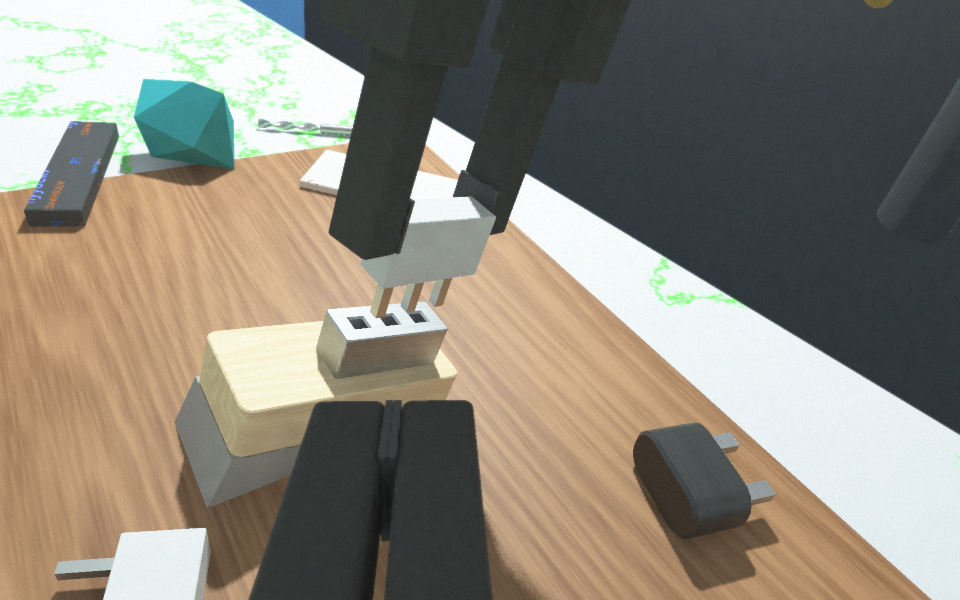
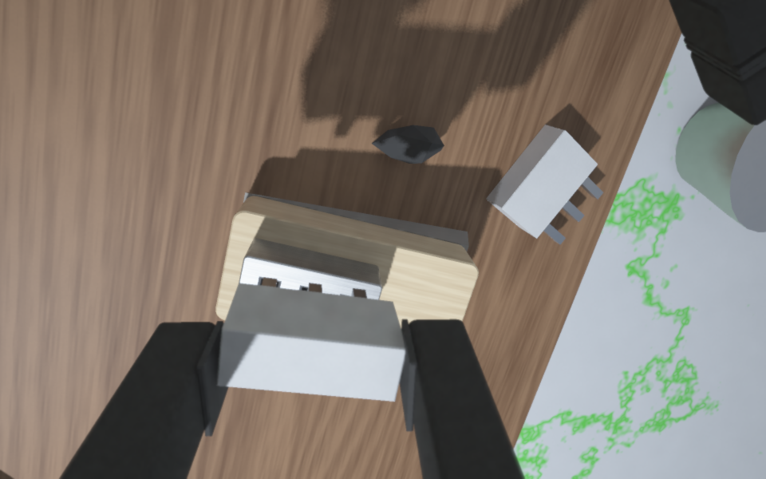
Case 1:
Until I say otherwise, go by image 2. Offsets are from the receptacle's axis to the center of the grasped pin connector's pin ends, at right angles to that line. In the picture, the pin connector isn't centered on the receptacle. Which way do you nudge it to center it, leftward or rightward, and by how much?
Leftward, 1.3 mm
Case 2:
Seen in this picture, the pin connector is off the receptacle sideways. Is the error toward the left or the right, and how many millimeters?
Toward the right, 1.3 mm
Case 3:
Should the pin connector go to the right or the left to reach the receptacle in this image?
The left
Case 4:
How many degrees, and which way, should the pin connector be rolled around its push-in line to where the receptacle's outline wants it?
5° clockwise.
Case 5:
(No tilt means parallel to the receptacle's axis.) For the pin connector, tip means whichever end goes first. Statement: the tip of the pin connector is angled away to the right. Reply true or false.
false
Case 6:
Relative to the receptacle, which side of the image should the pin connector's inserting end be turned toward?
Right
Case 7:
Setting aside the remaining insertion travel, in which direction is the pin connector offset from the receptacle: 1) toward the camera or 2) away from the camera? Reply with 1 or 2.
1
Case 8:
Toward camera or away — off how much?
7.5 mm toward the camera.
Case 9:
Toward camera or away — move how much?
7.5 mm away from the camera.
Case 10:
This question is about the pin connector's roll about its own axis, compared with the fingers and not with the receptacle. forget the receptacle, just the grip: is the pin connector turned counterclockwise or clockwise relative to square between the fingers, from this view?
clockwise
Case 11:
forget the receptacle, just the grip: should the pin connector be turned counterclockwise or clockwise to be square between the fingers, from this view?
counterclockwise
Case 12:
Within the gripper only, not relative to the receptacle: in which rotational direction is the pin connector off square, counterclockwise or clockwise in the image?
Clockwise
